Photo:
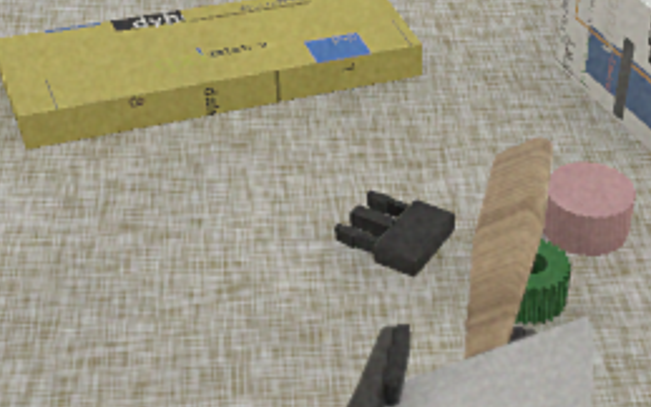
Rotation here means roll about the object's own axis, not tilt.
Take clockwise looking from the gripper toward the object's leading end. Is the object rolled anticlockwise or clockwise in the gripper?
Anticlockwise
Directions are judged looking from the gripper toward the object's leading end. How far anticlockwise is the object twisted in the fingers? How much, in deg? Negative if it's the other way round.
24
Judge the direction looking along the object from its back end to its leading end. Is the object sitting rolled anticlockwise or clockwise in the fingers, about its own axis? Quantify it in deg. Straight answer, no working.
24° anticlockwise
